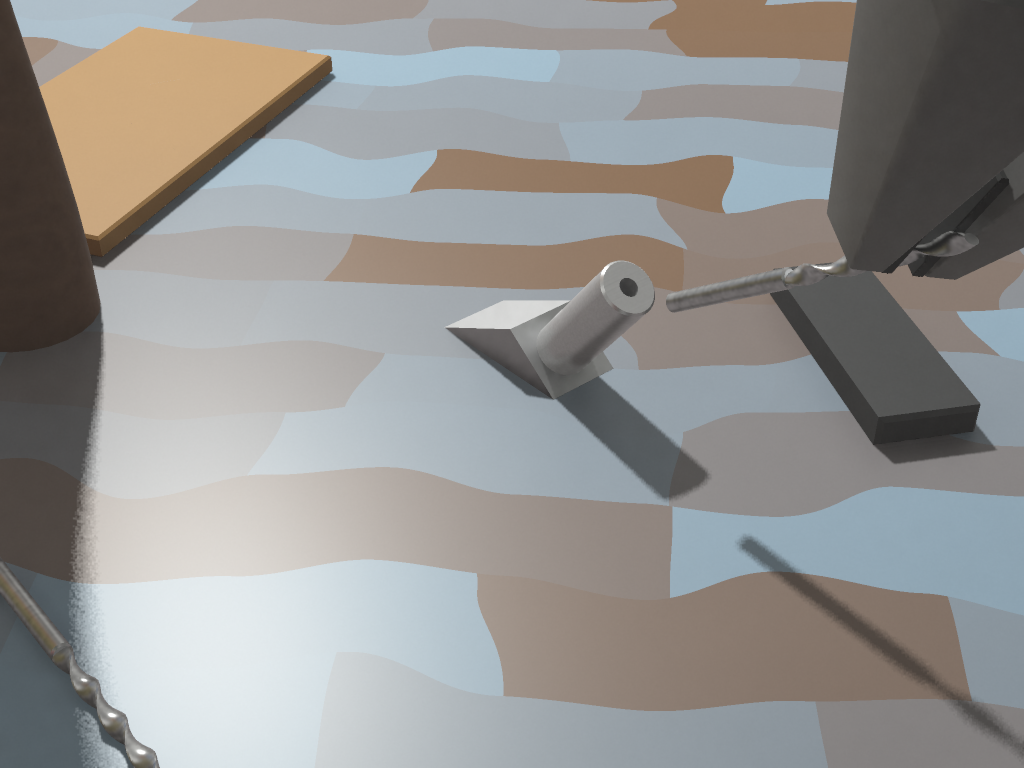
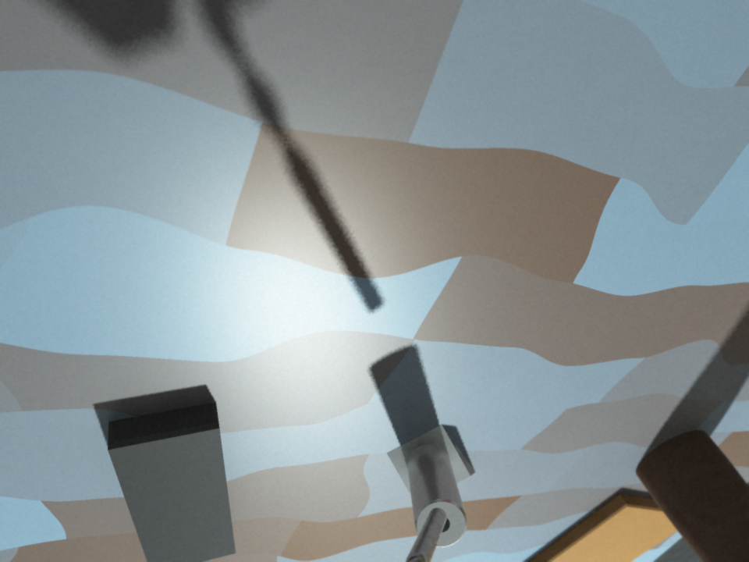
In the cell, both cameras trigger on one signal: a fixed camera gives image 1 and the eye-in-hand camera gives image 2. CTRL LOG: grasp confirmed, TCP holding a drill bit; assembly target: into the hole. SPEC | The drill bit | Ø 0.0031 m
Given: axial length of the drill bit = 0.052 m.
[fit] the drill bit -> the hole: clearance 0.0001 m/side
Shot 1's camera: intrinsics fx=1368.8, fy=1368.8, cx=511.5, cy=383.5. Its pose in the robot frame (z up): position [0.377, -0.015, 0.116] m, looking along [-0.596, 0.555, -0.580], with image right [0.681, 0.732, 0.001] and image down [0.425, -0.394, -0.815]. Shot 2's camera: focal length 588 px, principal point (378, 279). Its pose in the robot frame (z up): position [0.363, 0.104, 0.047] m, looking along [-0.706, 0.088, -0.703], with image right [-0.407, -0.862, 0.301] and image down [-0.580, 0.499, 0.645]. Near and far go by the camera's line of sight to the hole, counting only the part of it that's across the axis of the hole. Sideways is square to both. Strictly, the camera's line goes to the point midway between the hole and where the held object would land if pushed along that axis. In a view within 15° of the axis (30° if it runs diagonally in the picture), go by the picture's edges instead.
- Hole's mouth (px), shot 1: (628, 287)
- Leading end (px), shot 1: (671, 303)
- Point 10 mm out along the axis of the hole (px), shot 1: (659, 258)
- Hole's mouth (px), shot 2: (441, 524)
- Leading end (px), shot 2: (438, 516)
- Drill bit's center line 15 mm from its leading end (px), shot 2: (425, 544)
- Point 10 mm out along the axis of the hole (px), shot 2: (447, 556)
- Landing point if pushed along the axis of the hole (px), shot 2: (432, 490)
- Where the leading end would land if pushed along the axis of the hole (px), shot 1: (643, 327)

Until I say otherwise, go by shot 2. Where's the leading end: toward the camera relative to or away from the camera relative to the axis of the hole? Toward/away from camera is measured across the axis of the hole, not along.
Toward

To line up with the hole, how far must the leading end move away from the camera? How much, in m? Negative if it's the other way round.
0.0071

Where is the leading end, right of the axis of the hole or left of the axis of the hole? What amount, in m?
0.0003 m left

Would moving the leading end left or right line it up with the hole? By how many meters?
0.0003 m right

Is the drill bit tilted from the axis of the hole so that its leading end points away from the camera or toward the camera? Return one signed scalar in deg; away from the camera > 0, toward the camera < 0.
17

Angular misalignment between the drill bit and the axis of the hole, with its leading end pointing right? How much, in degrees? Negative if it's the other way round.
10

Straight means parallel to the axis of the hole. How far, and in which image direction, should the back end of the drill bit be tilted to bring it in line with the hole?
10° to the right

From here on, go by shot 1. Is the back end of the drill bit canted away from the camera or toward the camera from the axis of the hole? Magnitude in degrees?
0°

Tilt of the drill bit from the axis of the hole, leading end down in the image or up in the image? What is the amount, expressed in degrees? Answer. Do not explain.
20° up

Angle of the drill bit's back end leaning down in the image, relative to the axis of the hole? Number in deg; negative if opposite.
20
